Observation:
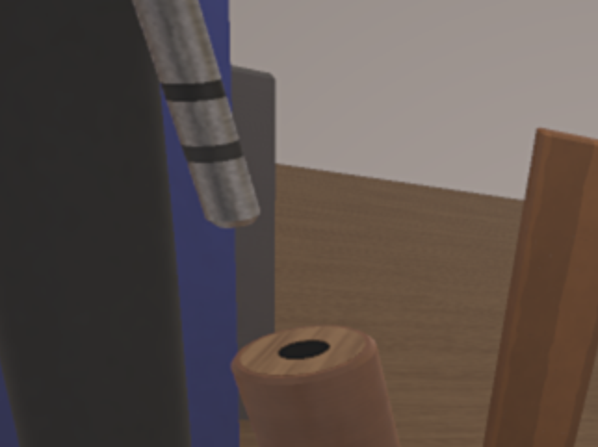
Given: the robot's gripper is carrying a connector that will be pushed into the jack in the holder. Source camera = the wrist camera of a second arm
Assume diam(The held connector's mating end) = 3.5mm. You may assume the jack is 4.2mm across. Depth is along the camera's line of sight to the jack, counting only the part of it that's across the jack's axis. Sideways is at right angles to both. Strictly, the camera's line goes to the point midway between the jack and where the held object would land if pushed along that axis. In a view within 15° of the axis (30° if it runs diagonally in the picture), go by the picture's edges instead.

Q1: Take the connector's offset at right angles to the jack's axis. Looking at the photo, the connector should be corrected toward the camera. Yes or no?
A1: No
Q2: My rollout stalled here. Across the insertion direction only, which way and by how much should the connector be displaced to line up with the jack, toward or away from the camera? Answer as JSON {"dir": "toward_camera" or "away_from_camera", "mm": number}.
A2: {"dir": "away_from_camera", "mm": 4.8}
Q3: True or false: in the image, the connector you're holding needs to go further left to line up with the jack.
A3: False
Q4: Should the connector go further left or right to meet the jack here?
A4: right
